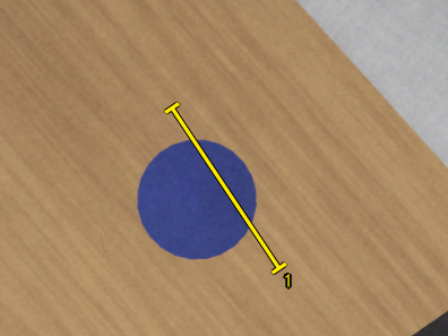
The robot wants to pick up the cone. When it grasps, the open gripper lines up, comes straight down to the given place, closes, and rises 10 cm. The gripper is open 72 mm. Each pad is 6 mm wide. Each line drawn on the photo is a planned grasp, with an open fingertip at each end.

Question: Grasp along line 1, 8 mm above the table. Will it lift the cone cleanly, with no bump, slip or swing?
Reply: No
